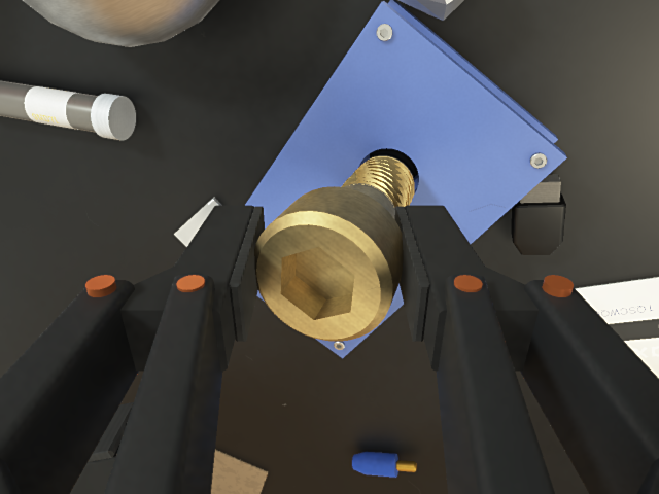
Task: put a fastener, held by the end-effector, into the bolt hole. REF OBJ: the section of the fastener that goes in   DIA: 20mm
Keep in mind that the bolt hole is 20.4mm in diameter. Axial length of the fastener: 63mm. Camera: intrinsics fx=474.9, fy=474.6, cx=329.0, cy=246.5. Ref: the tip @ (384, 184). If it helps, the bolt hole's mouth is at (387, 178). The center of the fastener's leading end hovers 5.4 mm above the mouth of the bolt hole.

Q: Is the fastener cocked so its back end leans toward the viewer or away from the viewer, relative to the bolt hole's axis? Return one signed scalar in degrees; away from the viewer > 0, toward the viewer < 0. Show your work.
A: Tip at (384, 184)
50 mm back along its center line: (336, 255)
If it were straight, that would be at (349, 266)
The difference has a component of 4.3 px toward the viewer
At about 3.62 px/mm, that's 4.3 / 3.62 = 1.2 mm
Its back end leans asin(1.2 / 50) = 1° that way, so its tip points away from the viewer
So: -1
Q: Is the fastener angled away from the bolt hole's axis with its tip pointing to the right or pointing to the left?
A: Right
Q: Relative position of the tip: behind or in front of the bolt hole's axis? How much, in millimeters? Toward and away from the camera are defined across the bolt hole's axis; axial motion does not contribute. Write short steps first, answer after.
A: Tip at (384, 184), bolt hole at (387, 178)
Gap along the axis ≈ 5.4 mm
Pushed straight in, it lands at (387, 178)
Its miss has a component of 0.1 px away from the viewer
Scale that way ≈ 2.87 px/mm
Offset = 0.1 / 2.87 = 0.0 mm
So: 0.0 mm
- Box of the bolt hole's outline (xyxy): [356, 148, 419, 207]
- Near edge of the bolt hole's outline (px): (399, 150)
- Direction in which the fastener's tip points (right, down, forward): [0.32, -0.43, 0.84]
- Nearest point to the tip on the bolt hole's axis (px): (384, 184)
